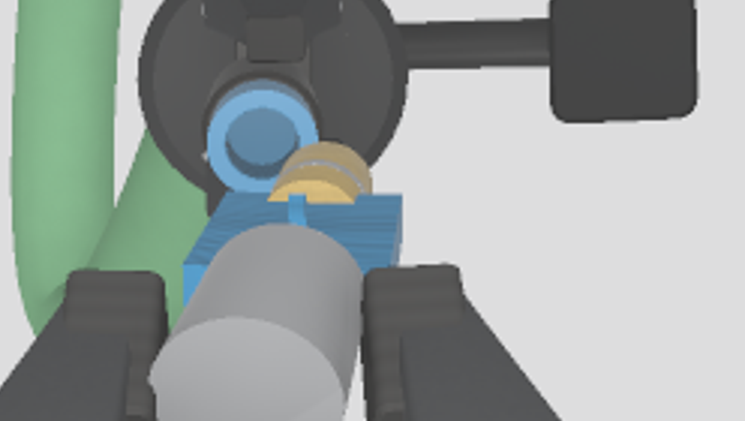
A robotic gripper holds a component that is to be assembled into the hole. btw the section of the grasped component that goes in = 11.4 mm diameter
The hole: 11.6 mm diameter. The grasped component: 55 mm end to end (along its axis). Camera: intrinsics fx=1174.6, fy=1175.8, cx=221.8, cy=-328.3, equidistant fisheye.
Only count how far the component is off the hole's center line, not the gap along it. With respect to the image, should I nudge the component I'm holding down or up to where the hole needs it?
down

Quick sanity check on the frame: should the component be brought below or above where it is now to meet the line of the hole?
Below

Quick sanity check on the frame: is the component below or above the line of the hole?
Above

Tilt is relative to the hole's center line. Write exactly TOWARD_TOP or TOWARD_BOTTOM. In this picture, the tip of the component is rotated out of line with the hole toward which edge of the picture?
TOWARD_TOP

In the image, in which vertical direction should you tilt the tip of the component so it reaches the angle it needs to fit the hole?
Down

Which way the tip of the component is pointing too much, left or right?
It points too much to the right.

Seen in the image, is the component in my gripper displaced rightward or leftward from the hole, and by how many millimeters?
Rightward, 8 mm

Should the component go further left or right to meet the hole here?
left
